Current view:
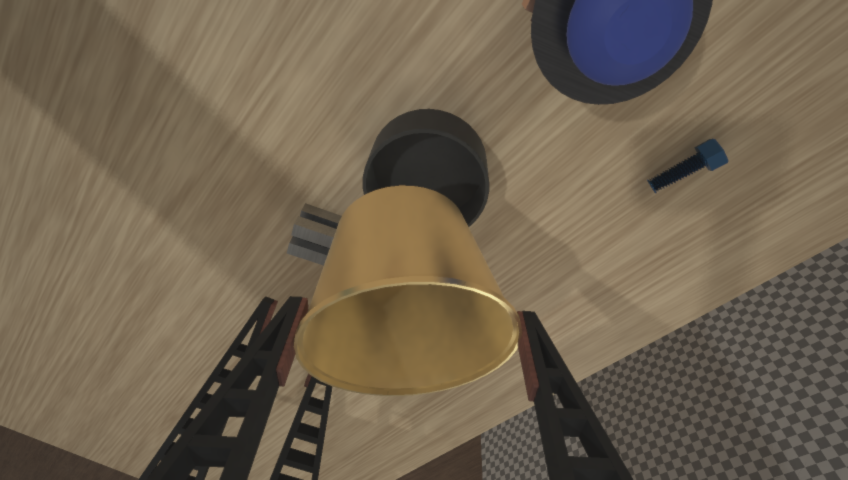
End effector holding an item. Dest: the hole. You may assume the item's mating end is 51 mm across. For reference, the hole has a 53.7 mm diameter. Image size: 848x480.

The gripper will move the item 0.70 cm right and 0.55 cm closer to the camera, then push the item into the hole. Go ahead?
No. Tilt the item's back end 10.1° left and 11.1° closer to the camera, pivoting on its leading end. Then make that move, and guide it straight in.
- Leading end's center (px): (401,233)
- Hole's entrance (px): (425,189)
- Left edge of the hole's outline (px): (366,180)
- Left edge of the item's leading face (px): (337,231)
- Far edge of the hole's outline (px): (417,237)
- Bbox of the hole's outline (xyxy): [366, 133, 485, 238]
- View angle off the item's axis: 47.3°
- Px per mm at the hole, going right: 2.2
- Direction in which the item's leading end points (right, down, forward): [-0.08, -0.74, 0.66]
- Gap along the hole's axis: 2.84 cm
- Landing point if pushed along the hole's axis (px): (408,197)
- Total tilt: 15.0°
